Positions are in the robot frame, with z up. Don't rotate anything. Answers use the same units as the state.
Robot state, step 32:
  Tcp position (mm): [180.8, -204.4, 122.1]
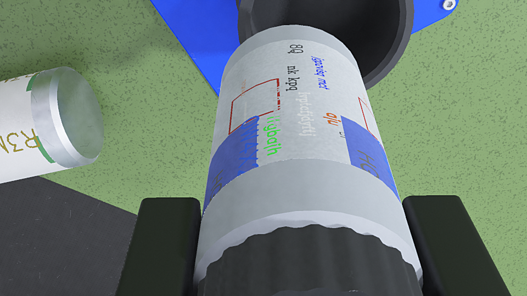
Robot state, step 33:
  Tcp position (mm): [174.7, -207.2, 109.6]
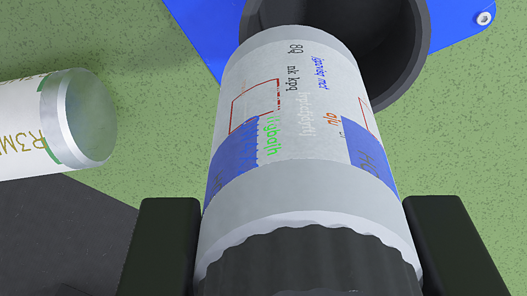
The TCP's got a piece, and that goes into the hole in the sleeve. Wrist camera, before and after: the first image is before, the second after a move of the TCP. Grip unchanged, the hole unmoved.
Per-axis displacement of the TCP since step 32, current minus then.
[-6.1, -2.8, -12.5]
